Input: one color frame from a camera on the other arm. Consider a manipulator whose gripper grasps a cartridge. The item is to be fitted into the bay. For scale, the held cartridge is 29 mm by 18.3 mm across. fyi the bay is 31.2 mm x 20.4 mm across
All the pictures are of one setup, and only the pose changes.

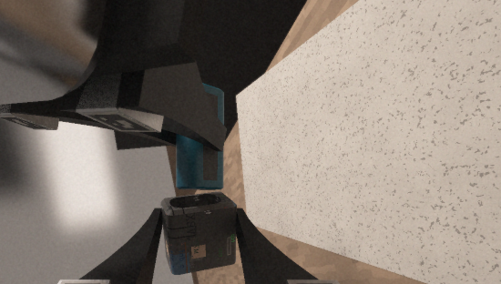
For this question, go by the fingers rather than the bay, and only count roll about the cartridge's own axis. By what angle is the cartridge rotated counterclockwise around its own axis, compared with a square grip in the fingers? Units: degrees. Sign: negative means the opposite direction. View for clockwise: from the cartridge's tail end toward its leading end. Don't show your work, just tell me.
-19
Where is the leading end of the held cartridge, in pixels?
[200, 189]
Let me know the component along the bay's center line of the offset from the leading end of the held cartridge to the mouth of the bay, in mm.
6.4

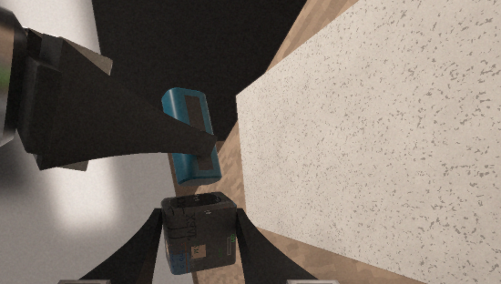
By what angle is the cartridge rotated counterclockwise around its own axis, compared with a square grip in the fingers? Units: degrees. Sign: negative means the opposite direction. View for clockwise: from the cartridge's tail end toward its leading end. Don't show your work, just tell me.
-6
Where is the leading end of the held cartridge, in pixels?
[200, 182]
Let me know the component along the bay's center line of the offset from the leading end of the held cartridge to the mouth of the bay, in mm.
8.2

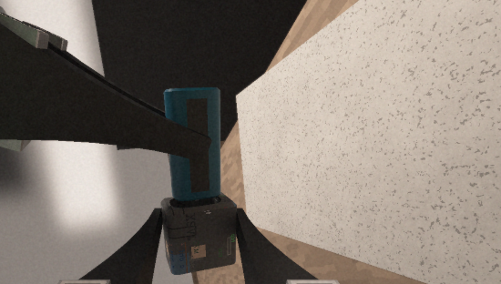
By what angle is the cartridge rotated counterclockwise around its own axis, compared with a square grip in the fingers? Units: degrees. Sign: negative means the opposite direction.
0
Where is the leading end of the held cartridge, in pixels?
[196, 195]
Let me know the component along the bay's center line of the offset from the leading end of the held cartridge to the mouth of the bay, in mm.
2.9

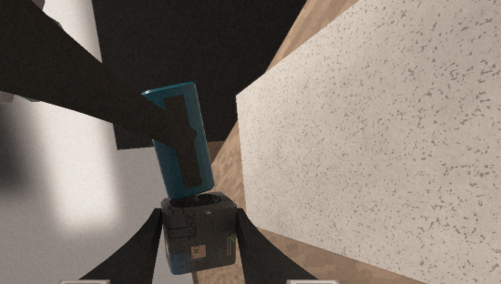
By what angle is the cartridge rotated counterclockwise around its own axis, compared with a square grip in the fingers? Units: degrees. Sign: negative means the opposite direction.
1
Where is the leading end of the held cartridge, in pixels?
[191, 191]
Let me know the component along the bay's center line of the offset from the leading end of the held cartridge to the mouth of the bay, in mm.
4.9

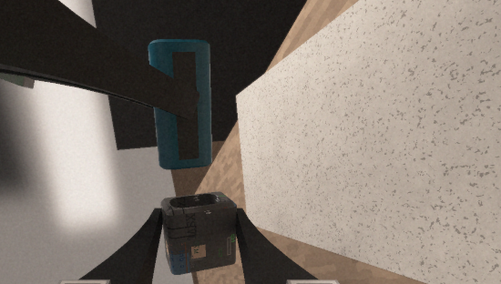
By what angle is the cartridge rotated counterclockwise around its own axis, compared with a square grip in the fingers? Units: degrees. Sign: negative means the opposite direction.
0
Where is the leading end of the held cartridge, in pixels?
[185, 165]
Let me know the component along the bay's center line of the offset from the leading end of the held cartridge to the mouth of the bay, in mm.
22.4
